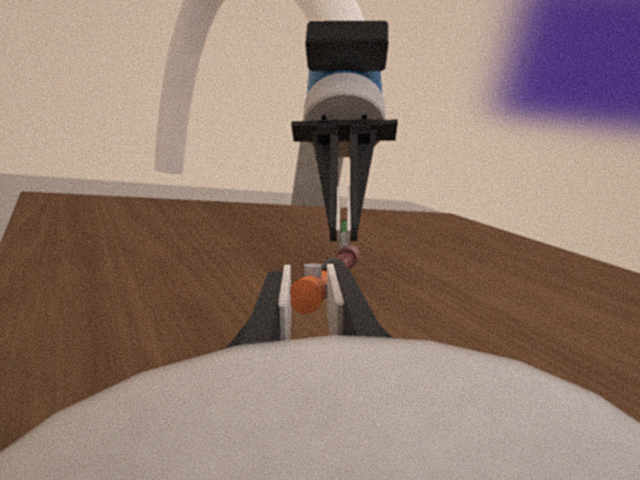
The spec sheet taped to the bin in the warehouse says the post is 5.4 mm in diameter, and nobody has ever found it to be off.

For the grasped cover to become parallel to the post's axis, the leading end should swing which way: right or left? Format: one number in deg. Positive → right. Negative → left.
-9.2
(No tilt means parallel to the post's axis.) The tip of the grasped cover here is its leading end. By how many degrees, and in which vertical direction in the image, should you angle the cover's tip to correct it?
3.2° up
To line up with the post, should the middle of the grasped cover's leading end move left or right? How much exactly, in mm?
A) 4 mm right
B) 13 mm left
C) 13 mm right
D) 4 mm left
D
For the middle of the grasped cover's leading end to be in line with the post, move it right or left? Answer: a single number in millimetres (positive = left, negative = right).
4
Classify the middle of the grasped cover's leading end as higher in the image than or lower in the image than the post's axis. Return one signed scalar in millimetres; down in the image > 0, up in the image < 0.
-2
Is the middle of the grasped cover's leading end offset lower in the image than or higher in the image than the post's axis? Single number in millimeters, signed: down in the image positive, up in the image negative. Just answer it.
-2
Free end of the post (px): (343, 249)
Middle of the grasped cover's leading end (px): (350, 255)
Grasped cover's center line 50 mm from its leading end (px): (333, 270)
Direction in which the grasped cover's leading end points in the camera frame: [0.22, -0.10, 0.97]
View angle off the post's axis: 10.6 degrees
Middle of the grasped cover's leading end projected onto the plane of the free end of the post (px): (349, 246)
